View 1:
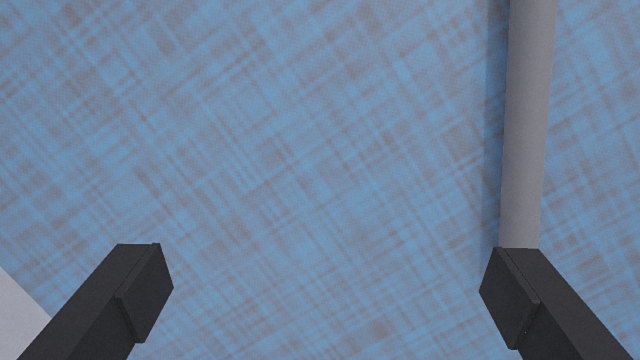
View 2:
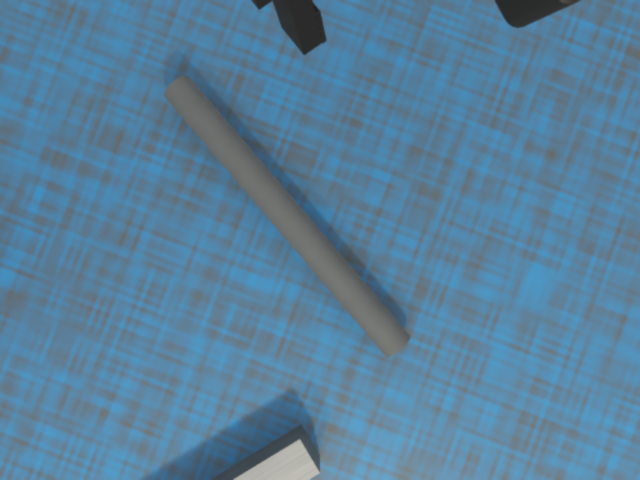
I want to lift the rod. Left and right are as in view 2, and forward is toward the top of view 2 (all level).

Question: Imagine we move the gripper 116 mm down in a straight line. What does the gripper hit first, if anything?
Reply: The table
